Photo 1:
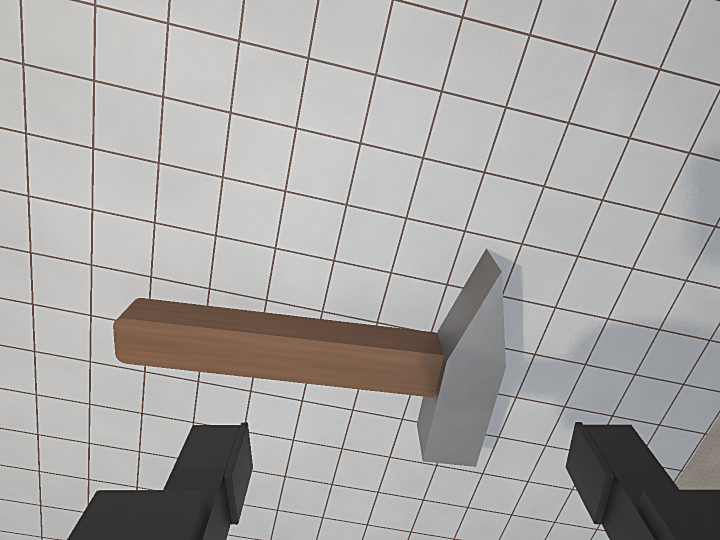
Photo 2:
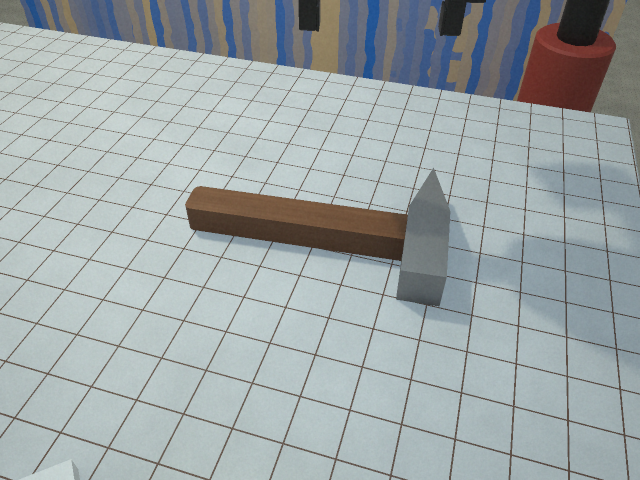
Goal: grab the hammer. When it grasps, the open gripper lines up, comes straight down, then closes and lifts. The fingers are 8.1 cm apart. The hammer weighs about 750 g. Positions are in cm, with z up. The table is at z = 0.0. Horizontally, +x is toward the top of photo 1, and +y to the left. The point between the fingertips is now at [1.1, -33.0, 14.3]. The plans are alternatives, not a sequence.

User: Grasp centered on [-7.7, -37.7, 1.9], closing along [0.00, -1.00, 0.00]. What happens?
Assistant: It's held firmly, and lifts cleanly.

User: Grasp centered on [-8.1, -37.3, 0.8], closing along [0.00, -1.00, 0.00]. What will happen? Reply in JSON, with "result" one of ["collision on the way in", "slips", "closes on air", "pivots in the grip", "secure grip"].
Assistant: {"result": "secure grip"}

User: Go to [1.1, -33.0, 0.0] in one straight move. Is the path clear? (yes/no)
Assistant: no

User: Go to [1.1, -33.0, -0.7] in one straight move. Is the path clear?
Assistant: No.

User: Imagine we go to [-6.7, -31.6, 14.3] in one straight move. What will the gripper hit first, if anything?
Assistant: Nothing
